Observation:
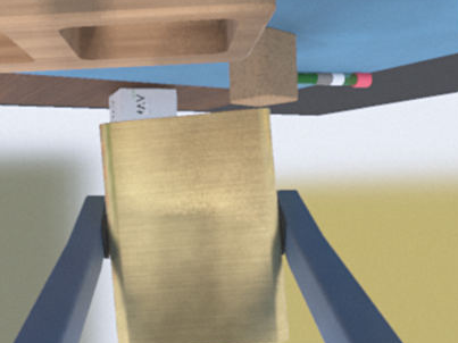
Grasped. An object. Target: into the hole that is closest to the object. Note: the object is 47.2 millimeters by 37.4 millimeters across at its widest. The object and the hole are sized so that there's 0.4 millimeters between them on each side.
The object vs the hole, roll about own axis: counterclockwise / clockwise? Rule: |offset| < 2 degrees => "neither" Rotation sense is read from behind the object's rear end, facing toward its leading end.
neither
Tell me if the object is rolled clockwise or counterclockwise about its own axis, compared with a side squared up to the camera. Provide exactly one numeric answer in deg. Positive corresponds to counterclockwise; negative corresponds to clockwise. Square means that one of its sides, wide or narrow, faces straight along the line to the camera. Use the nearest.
-1
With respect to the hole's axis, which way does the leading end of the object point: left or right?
Left
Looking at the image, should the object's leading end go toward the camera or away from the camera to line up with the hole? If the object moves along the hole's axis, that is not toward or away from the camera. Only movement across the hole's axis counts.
Toward
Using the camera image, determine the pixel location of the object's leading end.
[182, 122]
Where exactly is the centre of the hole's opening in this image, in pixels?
[150, 42]
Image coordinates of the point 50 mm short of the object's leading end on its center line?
[196, 285]
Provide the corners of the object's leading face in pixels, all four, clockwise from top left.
[96, 123], [272, 106], [251, 121], [112, 133]
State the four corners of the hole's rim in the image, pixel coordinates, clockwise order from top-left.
[55, 27], [241, 17], [226, 53], [81, 60]
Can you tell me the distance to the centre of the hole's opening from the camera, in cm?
16.1 cm
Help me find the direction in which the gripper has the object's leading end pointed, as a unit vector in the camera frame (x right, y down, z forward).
[-0.09, -1.00, -0.01]
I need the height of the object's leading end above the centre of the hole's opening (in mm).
23.2 mm
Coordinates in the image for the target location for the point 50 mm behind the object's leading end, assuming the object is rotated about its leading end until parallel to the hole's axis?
[187, 286]
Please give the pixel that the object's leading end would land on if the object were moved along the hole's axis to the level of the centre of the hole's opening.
[179, 45]
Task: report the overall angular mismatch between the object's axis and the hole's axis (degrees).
3 degrees
